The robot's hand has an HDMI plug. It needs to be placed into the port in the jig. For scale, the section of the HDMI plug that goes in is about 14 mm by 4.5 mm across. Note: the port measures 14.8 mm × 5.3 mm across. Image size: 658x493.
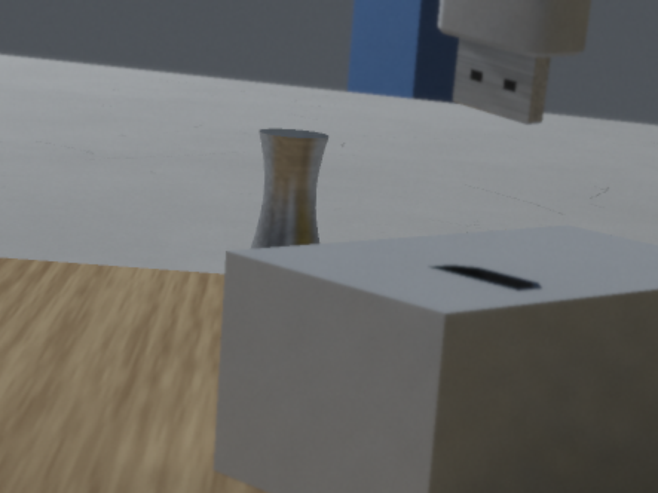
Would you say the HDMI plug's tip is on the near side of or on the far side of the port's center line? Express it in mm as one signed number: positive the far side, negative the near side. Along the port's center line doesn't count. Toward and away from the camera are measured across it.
8.4
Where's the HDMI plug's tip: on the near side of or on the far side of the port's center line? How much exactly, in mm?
far side, 8.4 mm
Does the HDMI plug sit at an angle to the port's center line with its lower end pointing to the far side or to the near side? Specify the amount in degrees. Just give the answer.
far side, 6 degrees
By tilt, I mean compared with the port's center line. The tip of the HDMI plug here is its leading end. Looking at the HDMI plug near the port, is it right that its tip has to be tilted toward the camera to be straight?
Yes
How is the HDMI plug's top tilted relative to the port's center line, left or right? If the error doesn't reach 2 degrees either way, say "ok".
ok
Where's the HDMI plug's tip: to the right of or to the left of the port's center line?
left
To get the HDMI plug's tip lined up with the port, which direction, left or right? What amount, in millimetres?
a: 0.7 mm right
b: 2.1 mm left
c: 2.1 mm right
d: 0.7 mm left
a
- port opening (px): x=490, y=277
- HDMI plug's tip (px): x=501, y=112
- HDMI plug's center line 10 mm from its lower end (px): x=510, y=34
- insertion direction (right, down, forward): [-0.08, 0.95, 0.31]
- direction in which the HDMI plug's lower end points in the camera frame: [-0.09, 0.91, 0.41]
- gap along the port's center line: 20.2 mm
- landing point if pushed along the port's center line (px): x=485, y=265
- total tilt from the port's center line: 6 degrees
